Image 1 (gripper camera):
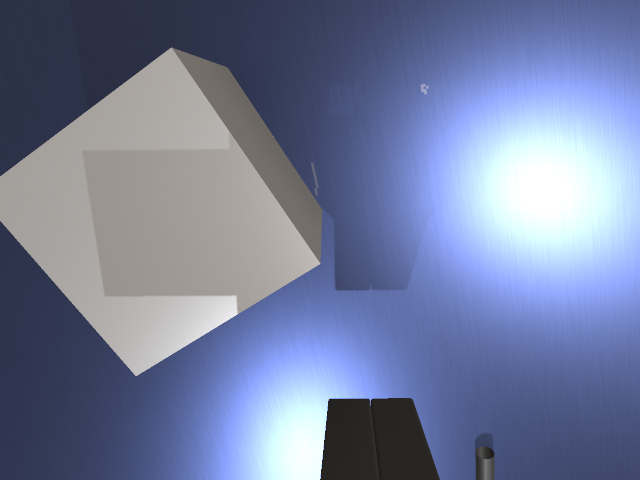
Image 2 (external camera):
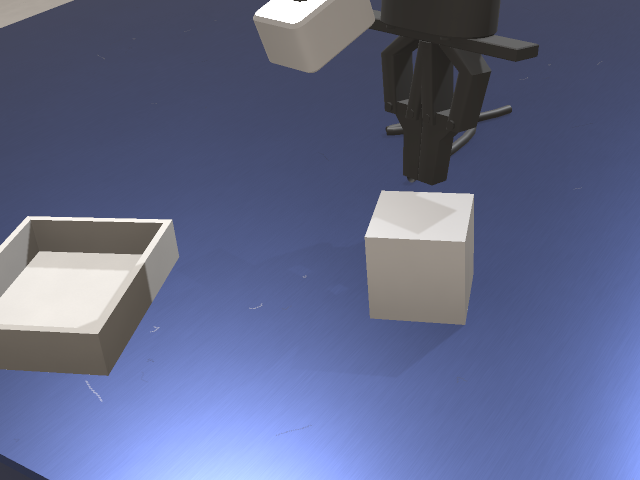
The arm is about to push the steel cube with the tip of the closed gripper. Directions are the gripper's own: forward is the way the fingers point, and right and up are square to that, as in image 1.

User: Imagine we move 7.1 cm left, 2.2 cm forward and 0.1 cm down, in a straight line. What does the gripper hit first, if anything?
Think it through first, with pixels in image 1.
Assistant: Path of the gripper's tip: (369, 417) to (117, 360)
Height above the table: 2.9 cm to 0.7 cm
Nothing is in the way.
Answer: Nothing
